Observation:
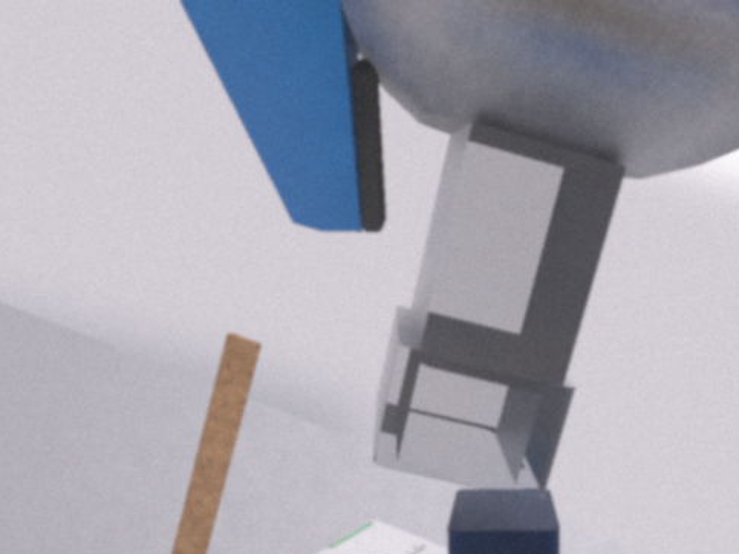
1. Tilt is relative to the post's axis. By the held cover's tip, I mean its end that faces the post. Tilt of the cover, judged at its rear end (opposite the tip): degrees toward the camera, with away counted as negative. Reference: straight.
6°

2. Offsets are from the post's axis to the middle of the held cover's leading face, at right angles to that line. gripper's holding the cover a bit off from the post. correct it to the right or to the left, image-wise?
to the right

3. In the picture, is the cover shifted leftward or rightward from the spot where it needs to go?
It's shifted leftward.

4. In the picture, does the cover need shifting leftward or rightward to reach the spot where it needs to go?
It needs shifting rightward.

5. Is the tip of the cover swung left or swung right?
It's swung left.

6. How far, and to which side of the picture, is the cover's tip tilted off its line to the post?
15° to the left

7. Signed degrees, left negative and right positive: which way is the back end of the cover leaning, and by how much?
+15°
